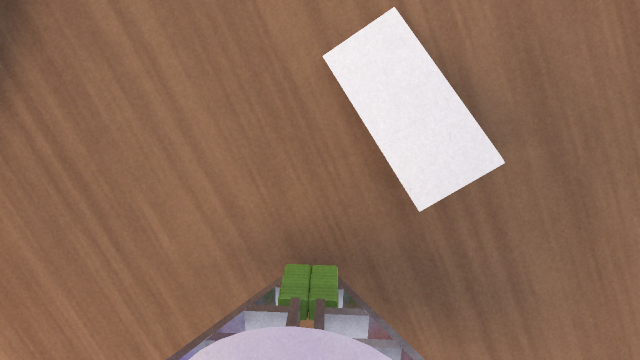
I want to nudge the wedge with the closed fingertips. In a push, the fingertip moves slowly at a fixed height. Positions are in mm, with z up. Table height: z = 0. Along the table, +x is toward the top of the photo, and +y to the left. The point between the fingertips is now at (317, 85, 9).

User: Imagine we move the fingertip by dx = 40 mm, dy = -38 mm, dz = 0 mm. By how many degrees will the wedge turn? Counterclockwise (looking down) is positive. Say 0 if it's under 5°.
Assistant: 24

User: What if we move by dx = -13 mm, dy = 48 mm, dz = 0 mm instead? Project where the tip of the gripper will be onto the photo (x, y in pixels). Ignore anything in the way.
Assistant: (185, 304)

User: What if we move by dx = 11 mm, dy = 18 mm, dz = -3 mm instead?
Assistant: (261, 243)

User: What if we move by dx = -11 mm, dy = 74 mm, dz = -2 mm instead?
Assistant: (118, 293)
